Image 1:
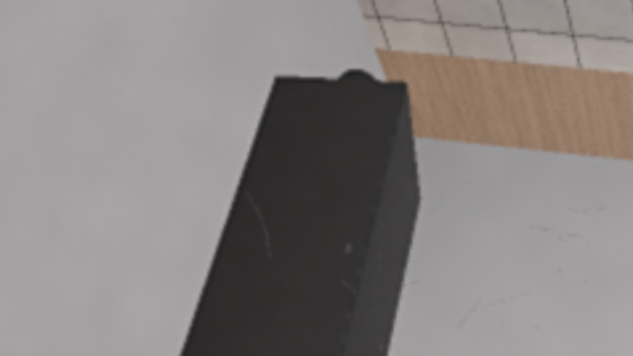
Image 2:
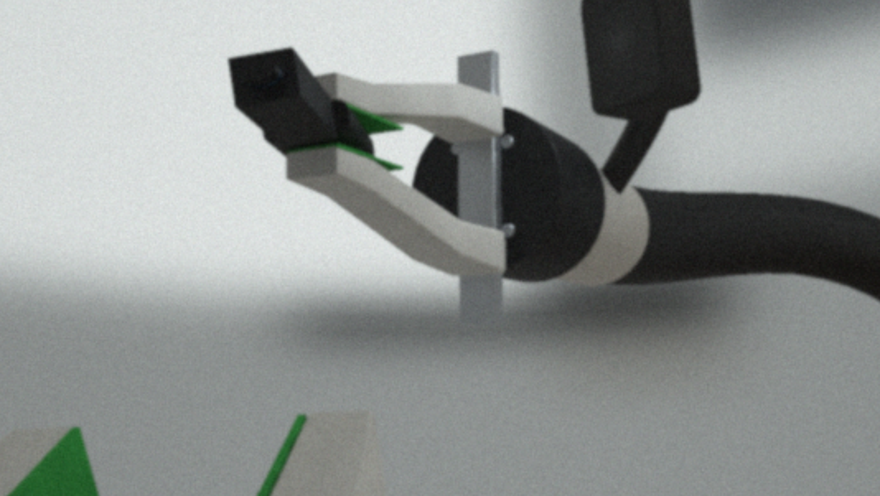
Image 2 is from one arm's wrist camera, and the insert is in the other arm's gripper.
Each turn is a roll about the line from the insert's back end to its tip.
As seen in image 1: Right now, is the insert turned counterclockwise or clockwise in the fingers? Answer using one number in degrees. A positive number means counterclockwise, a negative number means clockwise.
-9
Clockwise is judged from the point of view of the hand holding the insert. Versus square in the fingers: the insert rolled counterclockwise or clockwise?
Clockwise
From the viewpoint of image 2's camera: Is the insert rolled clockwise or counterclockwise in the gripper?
Counterclockwise
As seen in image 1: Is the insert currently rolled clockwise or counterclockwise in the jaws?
Clockwise
